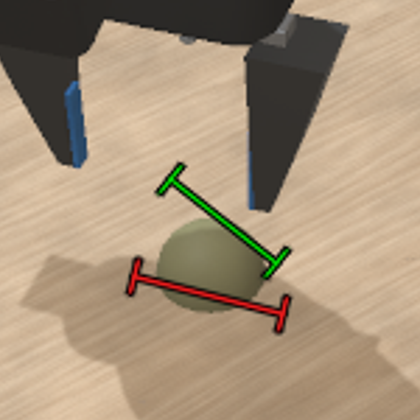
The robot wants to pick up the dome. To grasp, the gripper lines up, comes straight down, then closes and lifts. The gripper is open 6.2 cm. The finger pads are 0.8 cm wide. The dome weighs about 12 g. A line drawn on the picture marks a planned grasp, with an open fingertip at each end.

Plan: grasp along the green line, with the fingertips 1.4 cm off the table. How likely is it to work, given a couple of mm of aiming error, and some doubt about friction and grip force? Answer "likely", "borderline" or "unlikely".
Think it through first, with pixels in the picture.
Open fingertips: (170, 179) and (276, 263)
Way in: clear.
The fingers overlap it by 0.5 cm from their tips.
They meet a corner or a slope.
That's too steep for friction to hold.
Answer: unlikely
